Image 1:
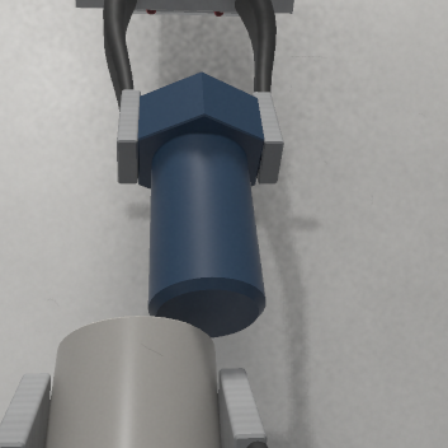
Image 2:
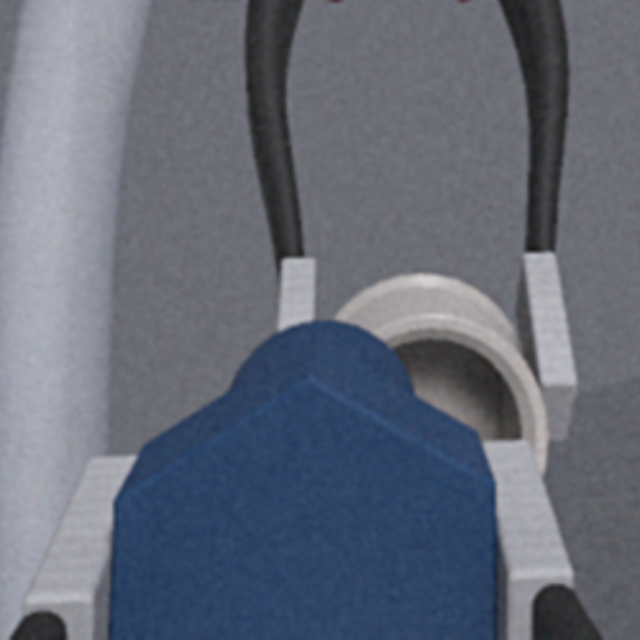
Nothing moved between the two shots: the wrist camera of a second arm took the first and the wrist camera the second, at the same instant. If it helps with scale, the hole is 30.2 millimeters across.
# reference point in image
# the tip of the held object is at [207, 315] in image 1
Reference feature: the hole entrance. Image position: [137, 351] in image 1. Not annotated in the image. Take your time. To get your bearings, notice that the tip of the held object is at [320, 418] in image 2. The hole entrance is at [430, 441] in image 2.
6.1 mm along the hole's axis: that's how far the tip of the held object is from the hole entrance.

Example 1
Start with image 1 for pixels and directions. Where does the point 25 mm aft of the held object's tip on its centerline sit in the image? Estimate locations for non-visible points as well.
[203, 227]

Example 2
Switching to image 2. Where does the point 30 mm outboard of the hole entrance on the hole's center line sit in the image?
[445, 509]

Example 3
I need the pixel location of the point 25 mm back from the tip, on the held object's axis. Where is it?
[316, 472]

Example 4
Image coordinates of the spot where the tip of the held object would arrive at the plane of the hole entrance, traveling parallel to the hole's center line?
[321, 407]

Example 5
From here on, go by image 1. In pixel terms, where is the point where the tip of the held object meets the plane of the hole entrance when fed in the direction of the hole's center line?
[209, 340]

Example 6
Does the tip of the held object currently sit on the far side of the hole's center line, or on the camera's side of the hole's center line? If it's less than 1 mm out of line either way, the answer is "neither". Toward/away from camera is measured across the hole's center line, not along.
Camera's side

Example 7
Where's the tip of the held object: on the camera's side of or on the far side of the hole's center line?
Camera's side

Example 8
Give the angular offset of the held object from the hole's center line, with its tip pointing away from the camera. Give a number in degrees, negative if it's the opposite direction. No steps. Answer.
0
